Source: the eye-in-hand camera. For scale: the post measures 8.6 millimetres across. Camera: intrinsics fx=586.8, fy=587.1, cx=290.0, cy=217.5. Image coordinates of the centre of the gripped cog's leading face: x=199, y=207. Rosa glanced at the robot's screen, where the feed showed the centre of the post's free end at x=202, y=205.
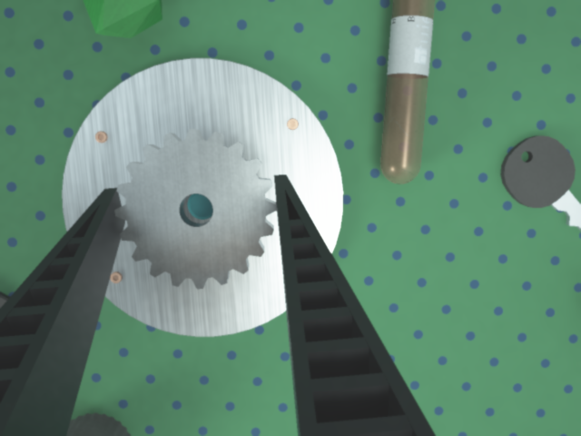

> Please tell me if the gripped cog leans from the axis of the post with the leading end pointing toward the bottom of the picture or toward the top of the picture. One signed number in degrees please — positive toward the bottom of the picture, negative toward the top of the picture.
0
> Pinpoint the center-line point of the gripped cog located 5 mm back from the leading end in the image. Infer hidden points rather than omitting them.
x=197, y=209
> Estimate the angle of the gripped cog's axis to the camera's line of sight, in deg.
9°
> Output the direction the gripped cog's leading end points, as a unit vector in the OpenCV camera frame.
[-0.04, -0.12, 0.99]
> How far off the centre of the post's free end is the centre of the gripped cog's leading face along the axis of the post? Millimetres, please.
Unclear from nearly end-on: probably 0 to 9 mm. A side view would help.
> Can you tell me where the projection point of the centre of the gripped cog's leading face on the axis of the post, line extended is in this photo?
x=199, y=207
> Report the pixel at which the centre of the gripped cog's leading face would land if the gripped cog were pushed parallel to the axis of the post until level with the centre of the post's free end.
x=202, y=205
